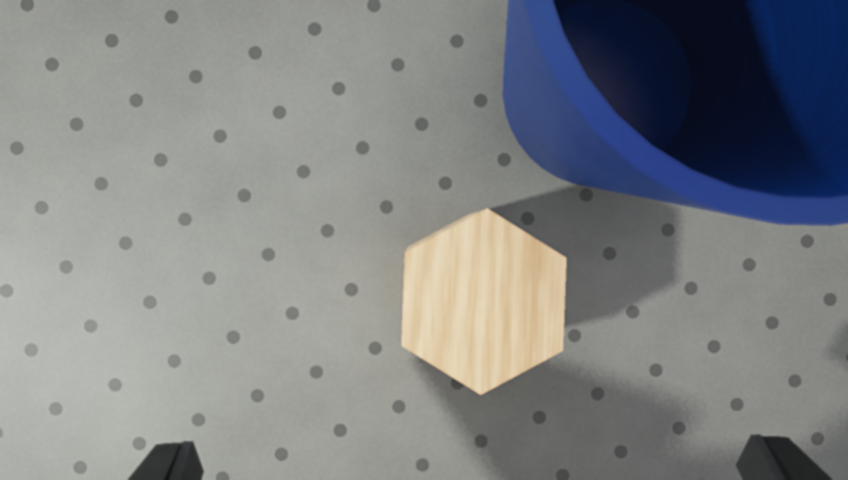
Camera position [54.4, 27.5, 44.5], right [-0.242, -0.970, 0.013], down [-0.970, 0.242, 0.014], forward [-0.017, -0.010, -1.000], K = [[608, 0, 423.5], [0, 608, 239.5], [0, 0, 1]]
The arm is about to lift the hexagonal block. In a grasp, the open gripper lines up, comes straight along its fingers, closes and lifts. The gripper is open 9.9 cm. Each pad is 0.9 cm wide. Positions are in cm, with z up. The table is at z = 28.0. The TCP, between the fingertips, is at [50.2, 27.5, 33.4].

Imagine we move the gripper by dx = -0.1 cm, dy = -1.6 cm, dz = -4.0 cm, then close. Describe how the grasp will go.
The fingers miss it, and close on air.

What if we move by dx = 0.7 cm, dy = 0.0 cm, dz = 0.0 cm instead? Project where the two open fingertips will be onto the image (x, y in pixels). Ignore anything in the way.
[190, 419] and [732, 412]

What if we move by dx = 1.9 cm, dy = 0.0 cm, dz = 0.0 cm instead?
[173, 352] and [717, 347]

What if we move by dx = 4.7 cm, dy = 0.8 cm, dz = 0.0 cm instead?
[90, 215] and [638, 212]

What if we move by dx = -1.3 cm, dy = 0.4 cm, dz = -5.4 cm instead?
[269, 430] and [634, 426]

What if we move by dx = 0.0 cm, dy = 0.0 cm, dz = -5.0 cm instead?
[266, 385] and [641, 381]
